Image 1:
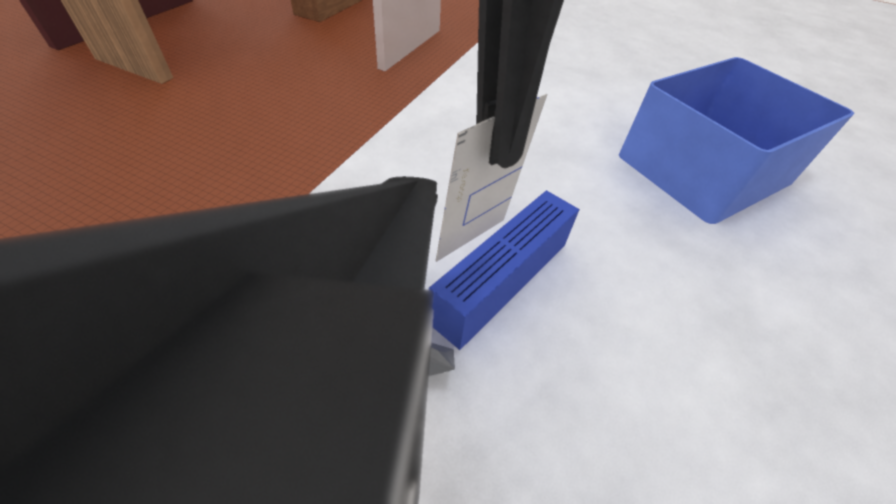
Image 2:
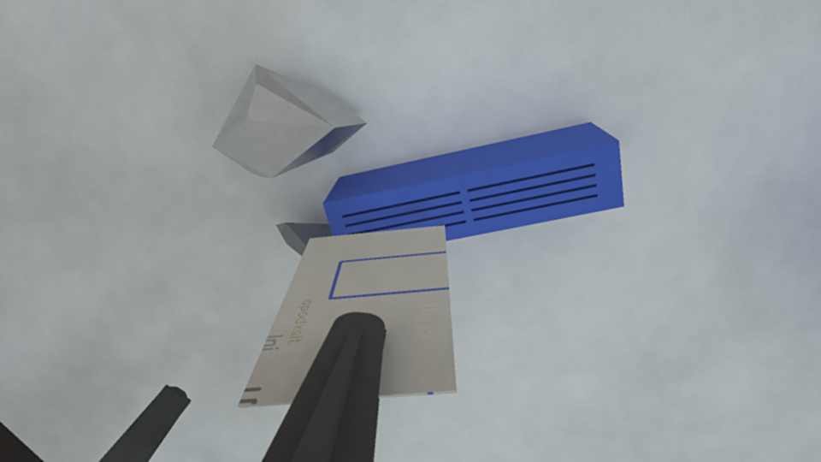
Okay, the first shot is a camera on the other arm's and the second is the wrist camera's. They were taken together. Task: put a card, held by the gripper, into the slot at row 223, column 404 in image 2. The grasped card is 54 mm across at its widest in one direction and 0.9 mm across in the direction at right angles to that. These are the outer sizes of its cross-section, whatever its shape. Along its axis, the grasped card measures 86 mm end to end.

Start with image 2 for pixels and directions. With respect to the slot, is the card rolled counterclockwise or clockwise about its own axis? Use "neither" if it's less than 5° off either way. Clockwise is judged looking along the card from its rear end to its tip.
Clockwise
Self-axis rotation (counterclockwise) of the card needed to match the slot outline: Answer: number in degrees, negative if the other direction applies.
+6
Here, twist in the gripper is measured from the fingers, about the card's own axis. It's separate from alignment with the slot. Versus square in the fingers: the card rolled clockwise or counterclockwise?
Counterclockwise
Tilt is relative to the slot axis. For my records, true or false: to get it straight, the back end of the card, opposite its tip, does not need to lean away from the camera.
True
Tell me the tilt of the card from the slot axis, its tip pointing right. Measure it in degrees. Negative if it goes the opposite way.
-2
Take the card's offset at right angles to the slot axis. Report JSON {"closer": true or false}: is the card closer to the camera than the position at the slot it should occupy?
{"closer": true}
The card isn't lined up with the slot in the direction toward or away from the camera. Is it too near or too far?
Too near
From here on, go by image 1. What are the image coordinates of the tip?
(471, 239)
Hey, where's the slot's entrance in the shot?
(485, 271)
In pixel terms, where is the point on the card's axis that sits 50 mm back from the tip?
(488, 175)
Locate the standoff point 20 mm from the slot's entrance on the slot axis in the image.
(489, 251)
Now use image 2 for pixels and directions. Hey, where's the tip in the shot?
(376, 232)
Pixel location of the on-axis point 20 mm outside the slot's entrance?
(401, 241)
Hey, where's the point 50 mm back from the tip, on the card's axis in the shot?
(362, 309)
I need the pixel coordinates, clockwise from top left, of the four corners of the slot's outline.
(348, 233), (461, 210), (462, 213), (349, 236)
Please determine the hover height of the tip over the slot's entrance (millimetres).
28 mm
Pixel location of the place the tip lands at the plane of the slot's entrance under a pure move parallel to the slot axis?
(383, 208)
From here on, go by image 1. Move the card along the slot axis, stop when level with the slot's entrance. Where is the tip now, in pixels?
(466, 269)
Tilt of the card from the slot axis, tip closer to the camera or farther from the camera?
Farther
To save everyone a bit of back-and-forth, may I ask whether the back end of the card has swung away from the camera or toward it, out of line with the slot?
Toward
